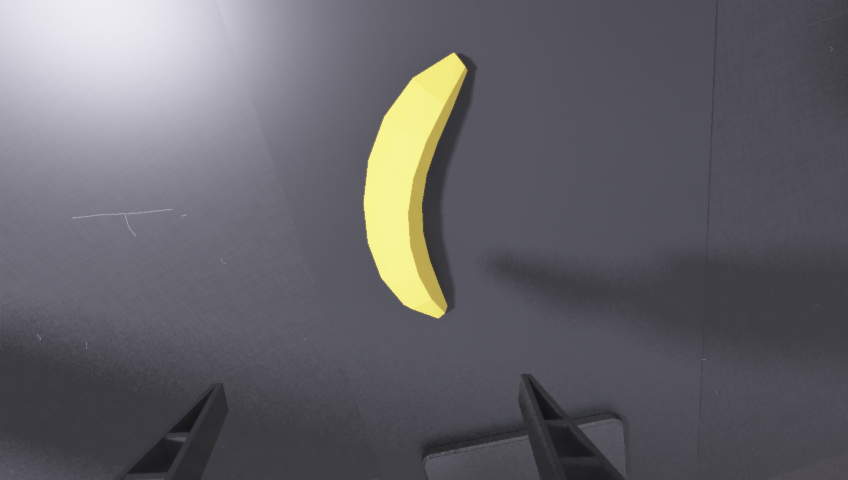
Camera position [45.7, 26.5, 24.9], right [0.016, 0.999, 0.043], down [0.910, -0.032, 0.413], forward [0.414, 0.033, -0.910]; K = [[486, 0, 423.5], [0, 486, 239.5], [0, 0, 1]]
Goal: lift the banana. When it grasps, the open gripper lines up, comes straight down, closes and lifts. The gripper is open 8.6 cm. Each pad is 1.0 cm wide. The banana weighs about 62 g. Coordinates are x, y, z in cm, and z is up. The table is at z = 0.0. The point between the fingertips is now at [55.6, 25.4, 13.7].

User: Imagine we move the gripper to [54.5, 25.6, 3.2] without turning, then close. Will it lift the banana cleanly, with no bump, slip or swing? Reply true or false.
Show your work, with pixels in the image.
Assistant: Open fingertips: [297, 222] and [477, 219]
Their height above the table: 3.2 cm
Way in: clear.
Between the pads: nothing. They close 0.7 cm short of it.
Answer: false

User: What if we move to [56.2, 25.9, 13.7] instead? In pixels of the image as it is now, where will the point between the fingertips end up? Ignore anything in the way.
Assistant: [393, 406]

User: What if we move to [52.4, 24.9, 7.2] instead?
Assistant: [365, 211]
